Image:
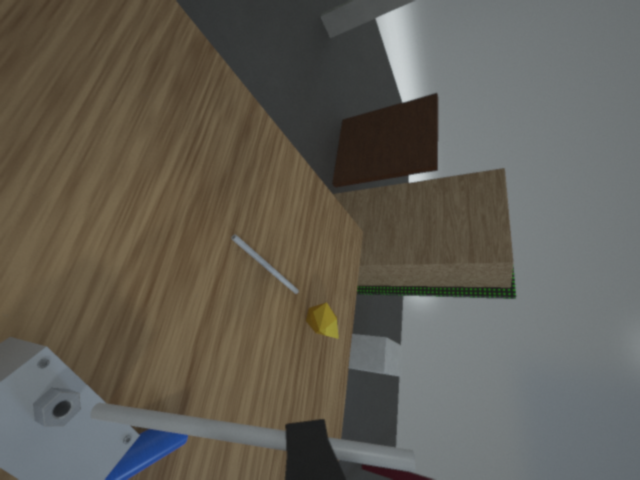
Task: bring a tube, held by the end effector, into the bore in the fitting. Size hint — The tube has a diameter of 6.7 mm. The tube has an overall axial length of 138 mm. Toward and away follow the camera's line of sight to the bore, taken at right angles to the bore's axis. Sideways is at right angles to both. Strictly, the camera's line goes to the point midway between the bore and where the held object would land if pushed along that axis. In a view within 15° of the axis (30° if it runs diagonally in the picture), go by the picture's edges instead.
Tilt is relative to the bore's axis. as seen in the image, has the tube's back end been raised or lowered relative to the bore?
it's been raised.
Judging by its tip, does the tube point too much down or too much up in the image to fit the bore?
down
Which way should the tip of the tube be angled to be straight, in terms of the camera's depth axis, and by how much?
Away from the camera, 17.8°
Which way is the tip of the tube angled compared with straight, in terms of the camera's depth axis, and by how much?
Toward the camera, 17.8°
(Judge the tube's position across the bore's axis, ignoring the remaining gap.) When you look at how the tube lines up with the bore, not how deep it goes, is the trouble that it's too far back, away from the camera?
Yes
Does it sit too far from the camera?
Yes.
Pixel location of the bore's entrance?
x=62, y=409
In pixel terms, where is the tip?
x=96, y=410
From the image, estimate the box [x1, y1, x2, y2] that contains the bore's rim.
[53, 400, 71, 417]
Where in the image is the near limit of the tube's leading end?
x=92, y=408
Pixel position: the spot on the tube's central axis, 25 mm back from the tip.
x=145, y=418
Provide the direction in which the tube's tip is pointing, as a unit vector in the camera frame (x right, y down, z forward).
[-0.98, -0.04, 0.18]
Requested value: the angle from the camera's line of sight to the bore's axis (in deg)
27.9
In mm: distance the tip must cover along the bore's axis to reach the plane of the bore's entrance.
21 mm
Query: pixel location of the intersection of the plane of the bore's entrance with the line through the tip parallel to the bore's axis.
x=75, y=401
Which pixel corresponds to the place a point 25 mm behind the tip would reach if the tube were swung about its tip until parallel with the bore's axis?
x=127, y=424
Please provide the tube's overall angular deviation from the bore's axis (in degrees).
20.4
